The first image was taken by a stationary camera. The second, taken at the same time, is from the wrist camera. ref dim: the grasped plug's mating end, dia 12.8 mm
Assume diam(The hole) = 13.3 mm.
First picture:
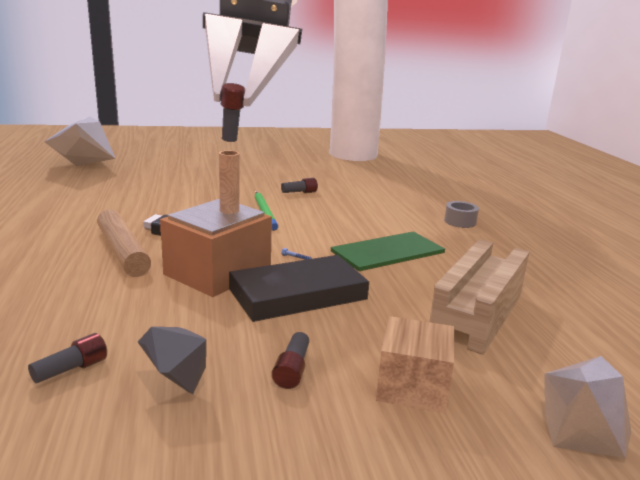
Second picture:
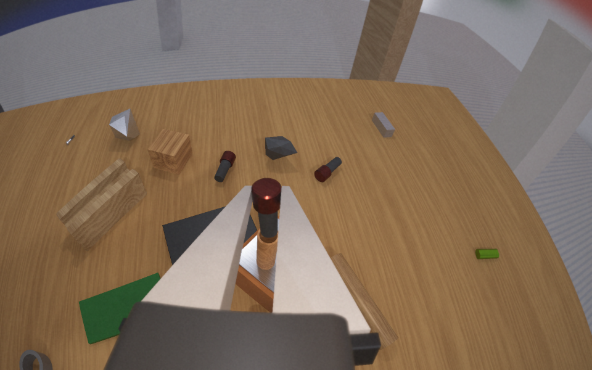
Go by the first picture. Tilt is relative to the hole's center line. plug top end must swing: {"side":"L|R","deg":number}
{"side":"L","deg":5}
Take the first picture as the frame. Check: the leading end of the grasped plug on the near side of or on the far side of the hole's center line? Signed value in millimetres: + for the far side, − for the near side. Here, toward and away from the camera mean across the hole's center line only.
2.2
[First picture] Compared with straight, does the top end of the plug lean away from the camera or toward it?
toward
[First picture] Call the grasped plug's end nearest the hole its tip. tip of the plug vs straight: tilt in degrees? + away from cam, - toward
+9°
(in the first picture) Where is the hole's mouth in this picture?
(229, 153)
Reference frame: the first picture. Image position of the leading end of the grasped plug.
(229, 139)
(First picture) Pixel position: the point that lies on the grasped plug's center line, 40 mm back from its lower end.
(233, 88)
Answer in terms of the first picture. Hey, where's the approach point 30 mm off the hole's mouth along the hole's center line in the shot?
(229, 114)
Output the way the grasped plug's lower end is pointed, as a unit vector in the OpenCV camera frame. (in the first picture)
[-0.16, 0.85, 0.51]
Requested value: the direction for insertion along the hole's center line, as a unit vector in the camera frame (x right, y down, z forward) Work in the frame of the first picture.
[-0.05, 0.92, 0.39]
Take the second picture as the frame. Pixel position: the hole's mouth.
(268, 235)
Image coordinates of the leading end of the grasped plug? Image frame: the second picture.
(269, 230)
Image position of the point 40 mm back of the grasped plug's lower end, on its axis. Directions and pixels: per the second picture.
(266, 189)
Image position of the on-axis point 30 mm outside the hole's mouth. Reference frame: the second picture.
(270, 212)
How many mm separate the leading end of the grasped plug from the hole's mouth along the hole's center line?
10.5 mm
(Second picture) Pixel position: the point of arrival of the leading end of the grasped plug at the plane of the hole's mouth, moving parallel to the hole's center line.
(268, 237)
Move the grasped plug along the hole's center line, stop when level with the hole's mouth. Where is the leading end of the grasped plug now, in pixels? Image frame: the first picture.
(229, 152)
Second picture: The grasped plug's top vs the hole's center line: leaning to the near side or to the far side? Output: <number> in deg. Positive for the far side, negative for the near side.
8
